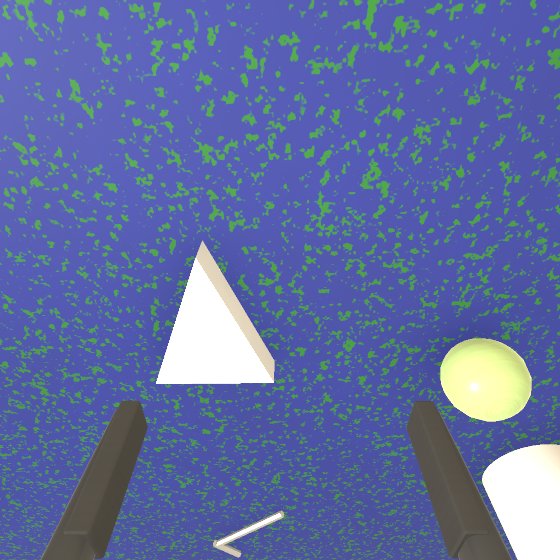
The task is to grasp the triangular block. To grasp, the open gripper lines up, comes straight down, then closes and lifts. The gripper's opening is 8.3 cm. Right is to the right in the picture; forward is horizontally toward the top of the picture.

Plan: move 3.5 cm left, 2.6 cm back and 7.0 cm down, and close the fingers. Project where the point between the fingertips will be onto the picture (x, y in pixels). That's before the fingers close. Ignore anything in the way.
(210, 330)

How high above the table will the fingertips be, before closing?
0.6 cm

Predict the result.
It's held firmly, and lifts cleanly.

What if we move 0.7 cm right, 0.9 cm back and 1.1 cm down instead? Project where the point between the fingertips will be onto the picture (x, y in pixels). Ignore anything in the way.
(297, 402)

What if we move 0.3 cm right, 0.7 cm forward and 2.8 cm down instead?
(285, 337)
